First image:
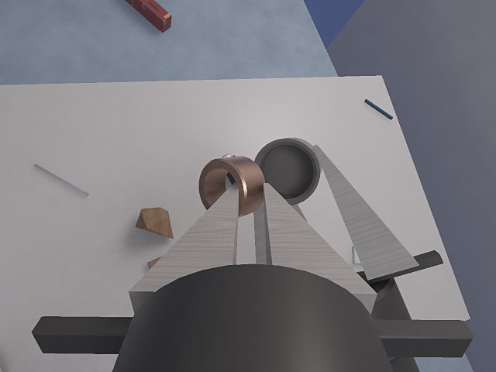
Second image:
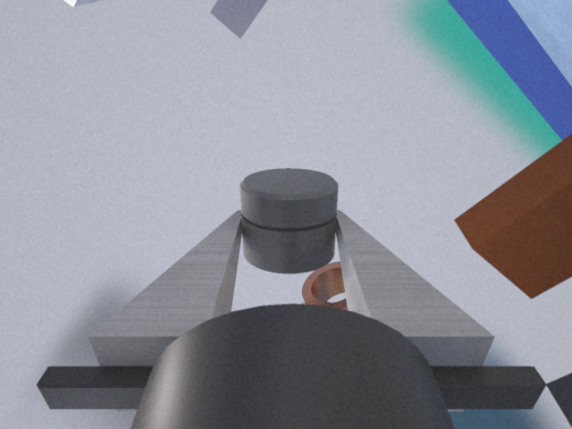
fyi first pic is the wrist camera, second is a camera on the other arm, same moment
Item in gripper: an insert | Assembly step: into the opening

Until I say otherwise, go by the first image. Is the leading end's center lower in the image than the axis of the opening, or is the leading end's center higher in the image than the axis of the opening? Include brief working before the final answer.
Leading end at [241, 185], opening at [285, 172]
Gap along the axis ≈ 21.2 mm
Pushed straight in, it lands at [250, 179]
Its miss has a component of 8.5 px toward the bottom of the picture
Scale that way ≈ 1.59 px/mm
Offset = 8.5 / 1.59 = 5.3 mm
=> Lower
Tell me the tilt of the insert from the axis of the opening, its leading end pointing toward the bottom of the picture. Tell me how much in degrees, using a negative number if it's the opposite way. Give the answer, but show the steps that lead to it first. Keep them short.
Leading end at [241, 185]
10 mm back along its center line: [230, 188]
If it were straight, that would be at [236, 188]
The difference has a component of 0.2 px toward the bottom of the picture
At about 1.82 px/mm, that's 0.2 / 1.82 = 0.1 mm
Its tail end leans asin(0.1 / 10) = 1° that way, so its leading end points toward the top of the picture
=> -1
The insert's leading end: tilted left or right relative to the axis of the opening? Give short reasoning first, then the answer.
Leading end at [241, 185]
10 mm back along its center line: [230, 188]
If it were straight, that would be at [236, 188]
The difference has a component of 6.5 px left
At about 1.77 px/mm, that's 6.5 / 1.77 = 3.7 mm
Its tail end leans asin(3.7 / 10) = 22° that way, so its leading end points right
=> Right
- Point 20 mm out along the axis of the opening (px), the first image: [280, 177]
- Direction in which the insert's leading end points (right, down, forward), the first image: [0.59, -0.15, 0.79]
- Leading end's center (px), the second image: [334, 284]
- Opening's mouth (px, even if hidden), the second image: [288, 250]
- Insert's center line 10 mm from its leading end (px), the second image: [339, 298]
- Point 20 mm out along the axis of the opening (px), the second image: [288, 287]
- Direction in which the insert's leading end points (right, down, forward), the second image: [-0.34, -0.81, -0.48]
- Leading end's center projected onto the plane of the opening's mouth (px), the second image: [336, 245]
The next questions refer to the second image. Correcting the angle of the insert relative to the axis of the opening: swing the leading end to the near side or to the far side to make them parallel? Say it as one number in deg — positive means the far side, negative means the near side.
10
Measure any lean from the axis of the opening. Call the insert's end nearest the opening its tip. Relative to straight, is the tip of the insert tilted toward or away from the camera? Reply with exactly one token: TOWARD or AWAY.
TOWARD
